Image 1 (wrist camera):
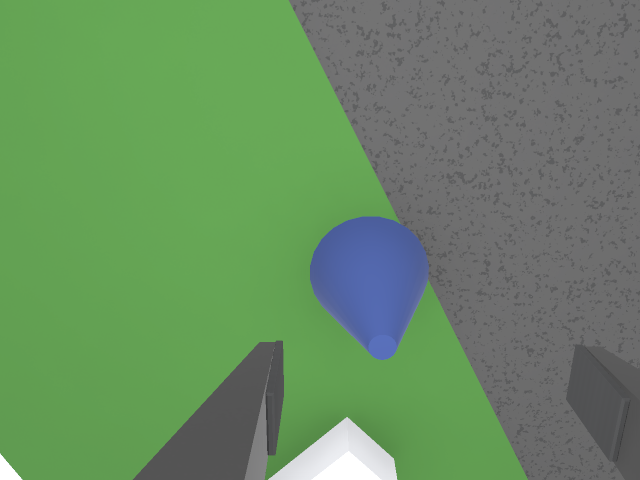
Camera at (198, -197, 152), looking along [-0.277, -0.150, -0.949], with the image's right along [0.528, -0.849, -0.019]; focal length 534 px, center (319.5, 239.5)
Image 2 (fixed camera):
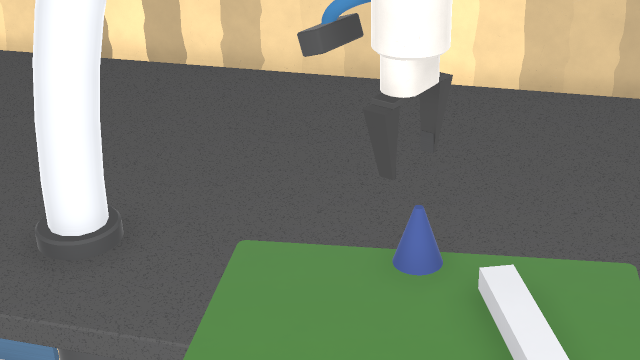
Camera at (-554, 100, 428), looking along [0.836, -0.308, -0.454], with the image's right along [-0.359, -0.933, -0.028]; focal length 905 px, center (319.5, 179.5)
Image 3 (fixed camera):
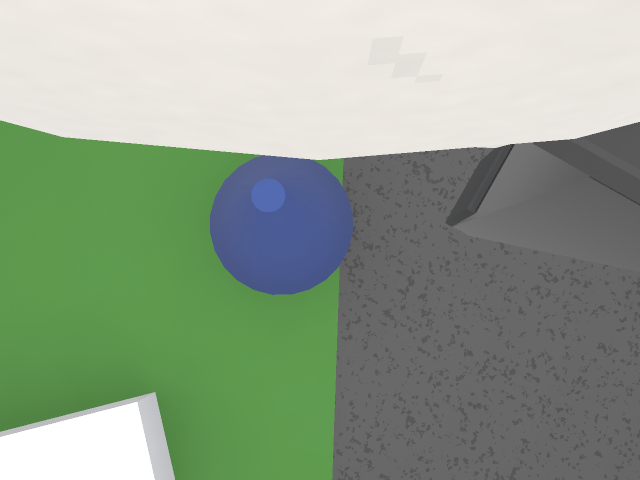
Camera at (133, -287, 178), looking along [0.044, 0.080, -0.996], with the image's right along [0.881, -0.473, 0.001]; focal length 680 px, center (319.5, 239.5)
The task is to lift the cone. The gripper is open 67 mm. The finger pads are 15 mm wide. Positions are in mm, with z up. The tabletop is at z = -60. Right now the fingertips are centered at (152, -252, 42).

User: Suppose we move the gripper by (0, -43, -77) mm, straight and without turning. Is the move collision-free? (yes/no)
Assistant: no

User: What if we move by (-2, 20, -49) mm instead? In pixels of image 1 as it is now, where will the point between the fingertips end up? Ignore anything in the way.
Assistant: (345, 260)

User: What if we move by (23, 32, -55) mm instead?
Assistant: (353, 172)

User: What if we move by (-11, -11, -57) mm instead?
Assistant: (406, 318)

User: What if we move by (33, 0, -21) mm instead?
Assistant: (486, 231)
